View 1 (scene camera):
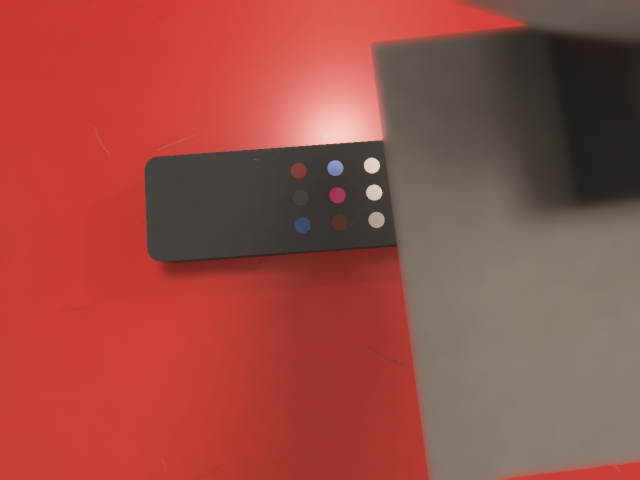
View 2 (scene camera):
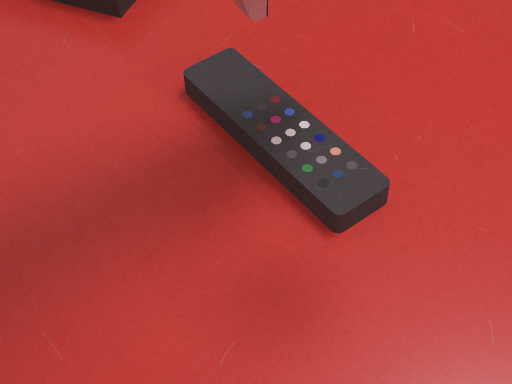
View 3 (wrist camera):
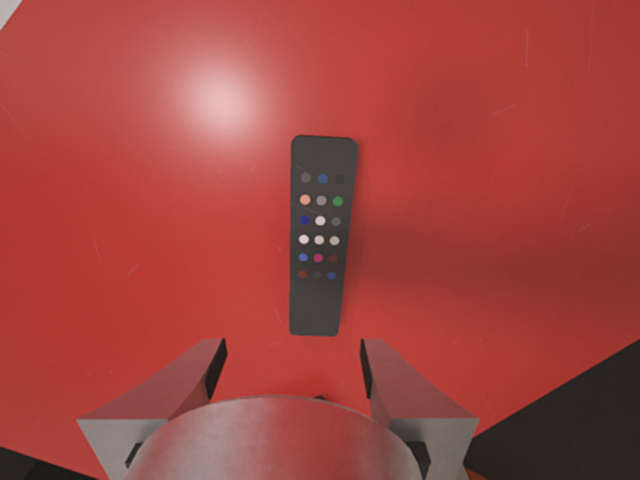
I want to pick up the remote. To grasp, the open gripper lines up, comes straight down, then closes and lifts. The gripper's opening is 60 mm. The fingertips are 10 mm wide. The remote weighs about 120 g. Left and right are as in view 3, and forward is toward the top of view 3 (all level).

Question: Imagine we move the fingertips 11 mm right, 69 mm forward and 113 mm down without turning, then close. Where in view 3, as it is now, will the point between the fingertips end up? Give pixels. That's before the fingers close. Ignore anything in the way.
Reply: (317, 153)

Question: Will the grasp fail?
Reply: No

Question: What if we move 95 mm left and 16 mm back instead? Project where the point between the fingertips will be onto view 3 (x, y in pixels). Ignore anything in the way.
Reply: (92, 372)

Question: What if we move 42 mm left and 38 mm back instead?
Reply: (213, 402)

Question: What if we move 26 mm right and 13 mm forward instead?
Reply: (353, 324)

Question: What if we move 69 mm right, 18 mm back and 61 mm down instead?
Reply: (402, 296)

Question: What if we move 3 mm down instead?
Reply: (294, 340)

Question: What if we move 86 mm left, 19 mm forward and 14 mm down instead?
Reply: (109, 294)

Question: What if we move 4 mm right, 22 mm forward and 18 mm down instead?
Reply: (304, 282)

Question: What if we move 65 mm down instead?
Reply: (301, 270)
